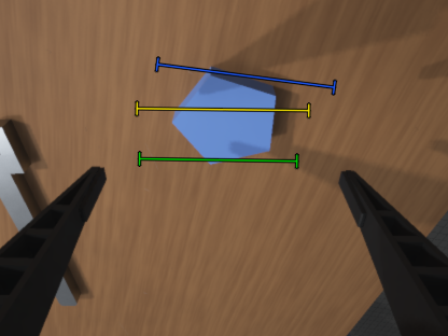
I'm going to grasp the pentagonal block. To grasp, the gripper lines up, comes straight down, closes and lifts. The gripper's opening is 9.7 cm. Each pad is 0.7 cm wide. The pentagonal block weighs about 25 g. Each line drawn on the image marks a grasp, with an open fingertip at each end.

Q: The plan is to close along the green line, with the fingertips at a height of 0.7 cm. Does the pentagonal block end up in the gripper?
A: No
